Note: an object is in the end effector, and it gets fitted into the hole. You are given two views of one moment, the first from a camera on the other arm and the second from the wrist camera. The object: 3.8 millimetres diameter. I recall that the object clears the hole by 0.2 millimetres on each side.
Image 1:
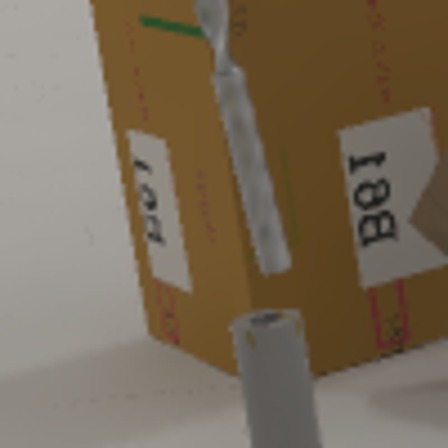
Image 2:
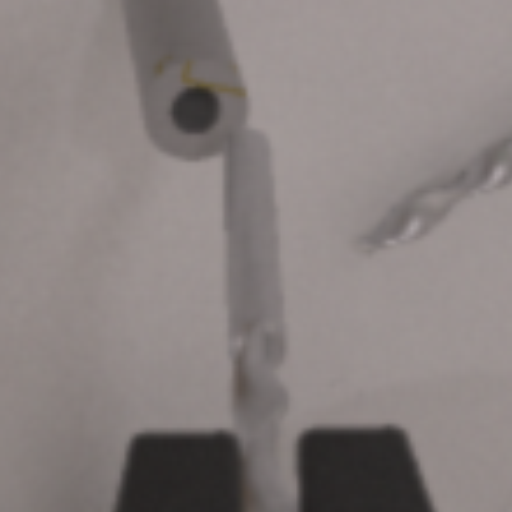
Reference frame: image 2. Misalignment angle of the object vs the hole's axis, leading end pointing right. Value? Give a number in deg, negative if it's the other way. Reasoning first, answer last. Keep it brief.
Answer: Leading end at [246, 148]
30 mm back along its center line: [261, 409]
If it were straight, that would be at [320, 405]
The difference has a component of 58.8 px left
At about 16.52 px/mm, that's 58.8 / 16.52 = 3.6 mm
Its back end leans asin(3.6 / 30) = 7° that way, so its leading end points right
Answer: 7
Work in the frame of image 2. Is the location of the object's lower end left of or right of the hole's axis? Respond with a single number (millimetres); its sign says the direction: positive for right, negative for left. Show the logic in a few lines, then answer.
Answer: Leading end at [246, 148], hole at [196, 110]
Gap along the axis ≈ 6.3 mm
Pushed straight in, it lands at [234, 106]
Its miss has a component of 38.2 px right
Scale that way ≈ 12.63 px/mm
Offset = 38.2 / 12.63 = 3.0 mm
Answer: 3.0
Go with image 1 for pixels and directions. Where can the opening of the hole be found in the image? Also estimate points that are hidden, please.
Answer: [265, 319]
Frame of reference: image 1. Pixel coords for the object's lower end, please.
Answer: [276, 270]
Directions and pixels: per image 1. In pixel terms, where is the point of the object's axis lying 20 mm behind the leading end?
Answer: [235, 107]
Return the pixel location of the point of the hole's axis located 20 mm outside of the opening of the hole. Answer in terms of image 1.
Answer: [239, 157]
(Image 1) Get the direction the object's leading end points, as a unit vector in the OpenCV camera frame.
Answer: [0.25, 0.95, 0.20]
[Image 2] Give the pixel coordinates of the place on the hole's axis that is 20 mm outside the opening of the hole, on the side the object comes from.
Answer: [232, 256]
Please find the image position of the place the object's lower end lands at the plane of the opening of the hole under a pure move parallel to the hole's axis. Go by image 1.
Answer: [284, 321]
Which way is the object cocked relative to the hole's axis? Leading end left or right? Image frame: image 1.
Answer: right
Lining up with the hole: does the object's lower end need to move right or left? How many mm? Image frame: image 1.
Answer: 2.2 mm left
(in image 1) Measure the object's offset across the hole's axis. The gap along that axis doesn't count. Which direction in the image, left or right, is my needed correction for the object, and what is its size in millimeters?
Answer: Left, 2.2 mm
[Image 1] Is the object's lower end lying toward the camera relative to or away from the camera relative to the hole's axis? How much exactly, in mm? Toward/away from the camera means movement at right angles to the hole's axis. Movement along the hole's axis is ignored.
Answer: 2.2 mm toward
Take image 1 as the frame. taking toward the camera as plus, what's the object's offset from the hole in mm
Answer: +2.2 mm
